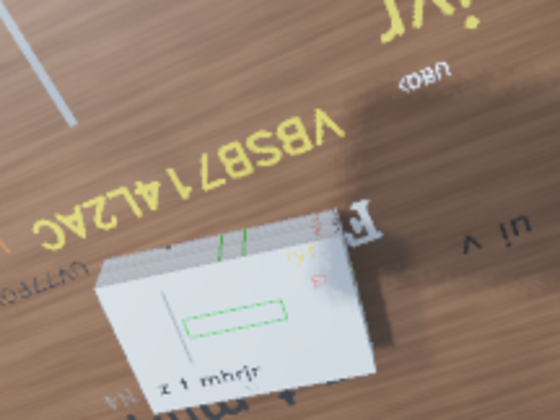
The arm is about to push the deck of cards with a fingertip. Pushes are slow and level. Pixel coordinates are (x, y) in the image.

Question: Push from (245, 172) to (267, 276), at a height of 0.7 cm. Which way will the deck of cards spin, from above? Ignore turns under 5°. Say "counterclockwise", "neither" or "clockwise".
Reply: clockwise
